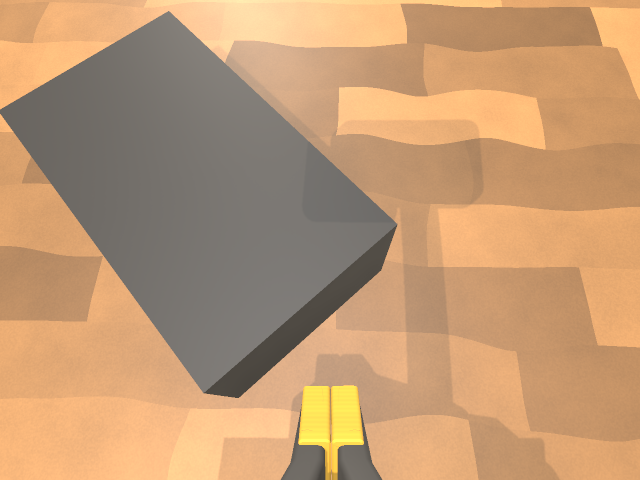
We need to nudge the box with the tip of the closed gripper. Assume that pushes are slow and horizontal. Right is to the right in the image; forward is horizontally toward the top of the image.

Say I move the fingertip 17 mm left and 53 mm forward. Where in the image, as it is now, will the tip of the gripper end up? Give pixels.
(286, 268)

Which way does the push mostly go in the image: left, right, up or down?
up

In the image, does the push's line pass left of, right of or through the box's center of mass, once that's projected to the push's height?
Right of it

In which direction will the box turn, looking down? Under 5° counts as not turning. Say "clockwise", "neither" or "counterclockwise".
counterclockwise

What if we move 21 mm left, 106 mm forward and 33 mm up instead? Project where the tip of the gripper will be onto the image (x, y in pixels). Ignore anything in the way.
(269, 99)

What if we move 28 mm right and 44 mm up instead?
(448, 422)

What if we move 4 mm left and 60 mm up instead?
(310, 427)
